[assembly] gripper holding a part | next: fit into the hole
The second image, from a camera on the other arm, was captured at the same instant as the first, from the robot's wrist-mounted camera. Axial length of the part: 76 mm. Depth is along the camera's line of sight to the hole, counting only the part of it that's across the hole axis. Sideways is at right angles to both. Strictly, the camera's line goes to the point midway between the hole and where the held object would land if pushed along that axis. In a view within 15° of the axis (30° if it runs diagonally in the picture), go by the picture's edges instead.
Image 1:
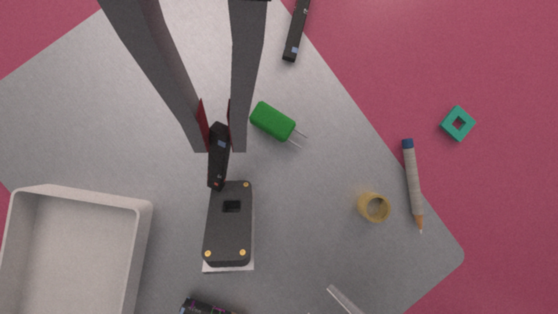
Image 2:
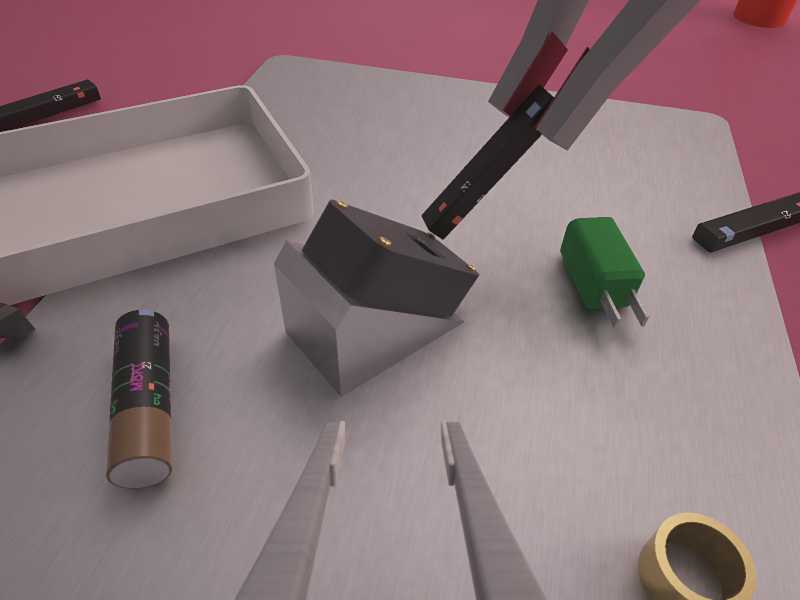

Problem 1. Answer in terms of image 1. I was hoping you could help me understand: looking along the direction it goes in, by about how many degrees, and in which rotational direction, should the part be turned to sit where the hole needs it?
23° counterclockwise
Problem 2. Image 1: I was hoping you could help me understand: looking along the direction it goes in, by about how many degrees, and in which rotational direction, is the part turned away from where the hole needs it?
23° clockwise
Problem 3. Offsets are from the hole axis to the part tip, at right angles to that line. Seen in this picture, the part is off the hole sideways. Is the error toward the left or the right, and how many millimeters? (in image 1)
Toward the left, 8.3 mm
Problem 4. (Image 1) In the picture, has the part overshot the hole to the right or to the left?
It has overshot to the left.
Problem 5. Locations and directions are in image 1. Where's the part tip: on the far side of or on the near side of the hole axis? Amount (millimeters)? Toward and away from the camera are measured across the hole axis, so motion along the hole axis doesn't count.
far side, 23.0 mm
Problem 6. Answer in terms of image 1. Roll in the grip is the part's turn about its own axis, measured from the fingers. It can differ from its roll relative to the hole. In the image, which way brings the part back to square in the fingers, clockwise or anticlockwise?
anticlockwise
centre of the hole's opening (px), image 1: (231, 205)
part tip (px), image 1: (215, 185)
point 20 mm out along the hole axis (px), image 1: (228, 195)
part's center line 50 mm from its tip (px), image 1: (219, 152)
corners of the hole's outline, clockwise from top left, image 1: (223, 199), (240, 199), (239, 211), (221, 211)
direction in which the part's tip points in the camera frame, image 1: [-0.26, 0.61, 0.75]
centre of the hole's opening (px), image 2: (425, 245)
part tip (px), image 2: (432, 227)
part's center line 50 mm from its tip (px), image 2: (508, 144)
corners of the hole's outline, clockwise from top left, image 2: (406, 233), (421, 238), (445, 258), (430, 253)
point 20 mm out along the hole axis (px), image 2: (451, 205)
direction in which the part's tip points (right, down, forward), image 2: [-0.64, 0.67, 0.37]
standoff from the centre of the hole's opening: 4.5 mm
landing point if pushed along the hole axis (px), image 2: (427, 235)
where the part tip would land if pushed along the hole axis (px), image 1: (216, 187)
